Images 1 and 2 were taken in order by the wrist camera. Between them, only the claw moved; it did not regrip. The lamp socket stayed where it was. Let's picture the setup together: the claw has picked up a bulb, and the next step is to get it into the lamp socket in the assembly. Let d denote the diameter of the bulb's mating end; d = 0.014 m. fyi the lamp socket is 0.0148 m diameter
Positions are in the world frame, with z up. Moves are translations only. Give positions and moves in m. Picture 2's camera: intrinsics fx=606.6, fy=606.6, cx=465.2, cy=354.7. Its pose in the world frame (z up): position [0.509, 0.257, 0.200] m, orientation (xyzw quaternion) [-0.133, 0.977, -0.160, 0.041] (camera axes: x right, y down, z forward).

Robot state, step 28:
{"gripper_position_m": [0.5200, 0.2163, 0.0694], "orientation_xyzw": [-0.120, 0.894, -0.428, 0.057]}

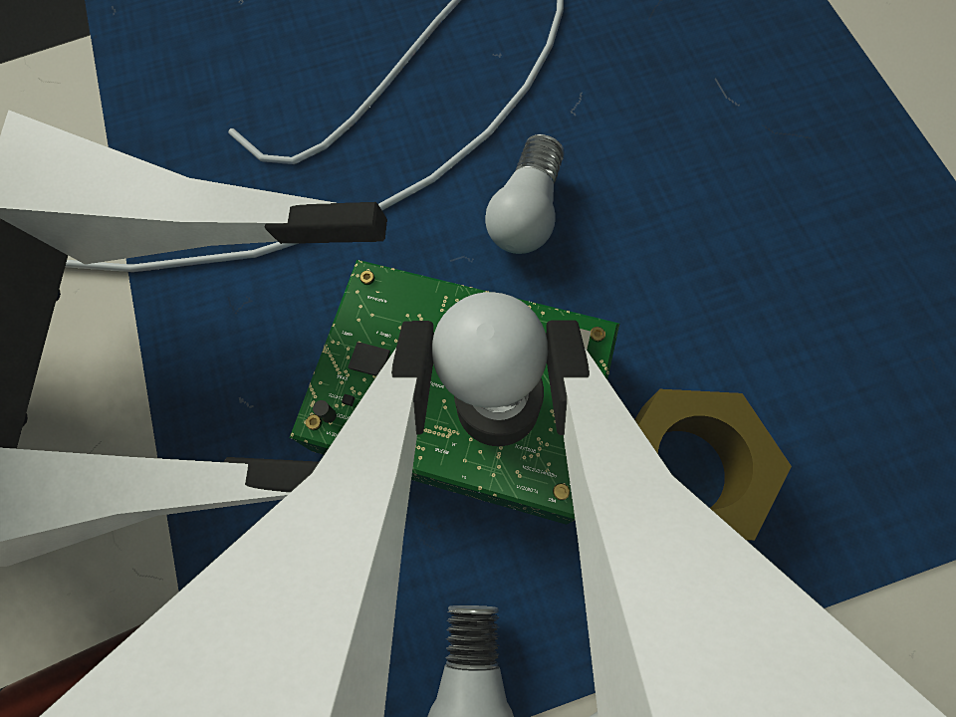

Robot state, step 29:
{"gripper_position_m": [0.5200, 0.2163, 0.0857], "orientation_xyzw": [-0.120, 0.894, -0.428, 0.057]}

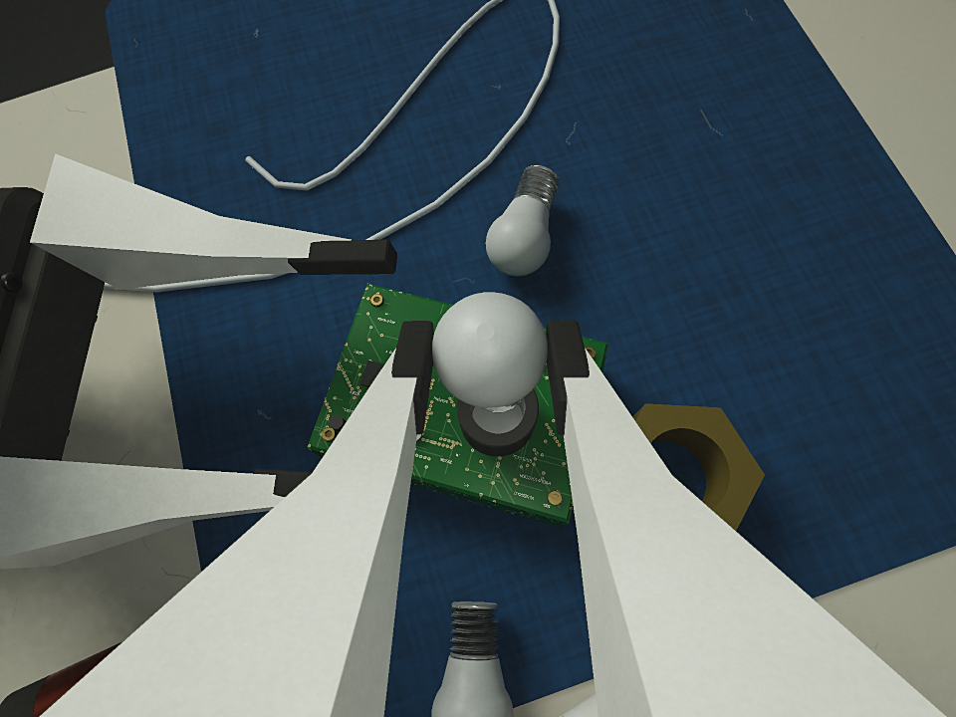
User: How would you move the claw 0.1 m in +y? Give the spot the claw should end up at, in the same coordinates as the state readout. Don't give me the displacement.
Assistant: [0.5200, 0.3163, 0.0857]
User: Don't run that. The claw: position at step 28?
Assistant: [0.5200, 0.2163, 0.0694]
